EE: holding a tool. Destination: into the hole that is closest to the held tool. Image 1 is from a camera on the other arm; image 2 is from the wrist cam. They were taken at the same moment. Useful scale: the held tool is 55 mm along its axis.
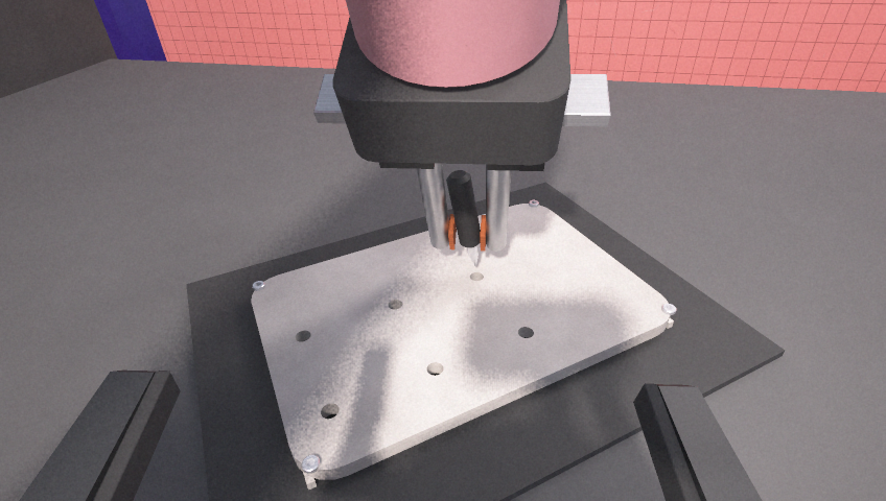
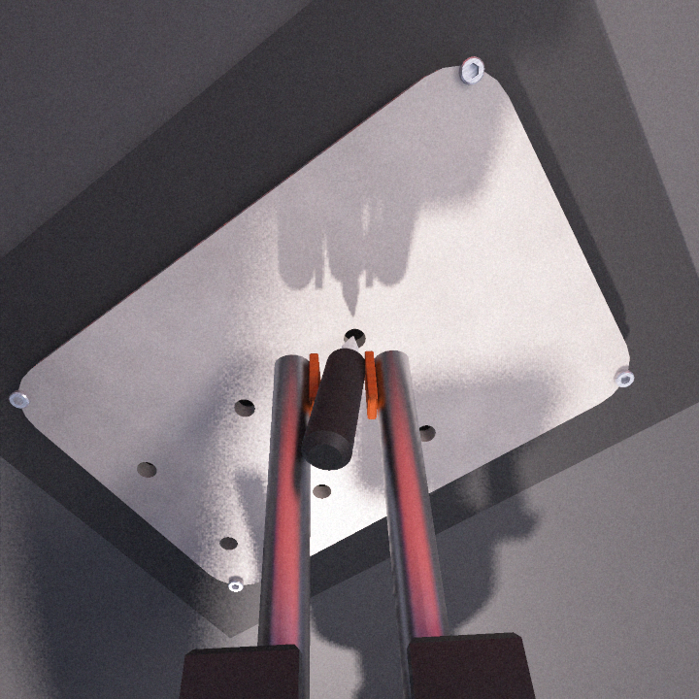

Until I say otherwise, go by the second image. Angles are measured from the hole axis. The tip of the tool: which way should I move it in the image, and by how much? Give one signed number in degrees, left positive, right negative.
8.8°
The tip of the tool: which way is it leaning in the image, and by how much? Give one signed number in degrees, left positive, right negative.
-8.8°
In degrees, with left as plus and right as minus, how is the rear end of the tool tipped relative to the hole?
+8.8°
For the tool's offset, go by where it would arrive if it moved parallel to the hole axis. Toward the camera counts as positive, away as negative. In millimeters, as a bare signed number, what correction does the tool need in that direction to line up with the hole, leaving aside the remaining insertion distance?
-2.9
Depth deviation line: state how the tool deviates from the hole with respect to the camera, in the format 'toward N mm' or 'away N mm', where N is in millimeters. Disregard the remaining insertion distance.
toward 2.9 mm
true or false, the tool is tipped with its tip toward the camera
true
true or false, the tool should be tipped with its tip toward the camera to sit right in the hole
false
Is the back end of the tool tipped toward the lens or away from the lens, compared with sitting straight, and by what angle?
Away from the lens, 2.8°
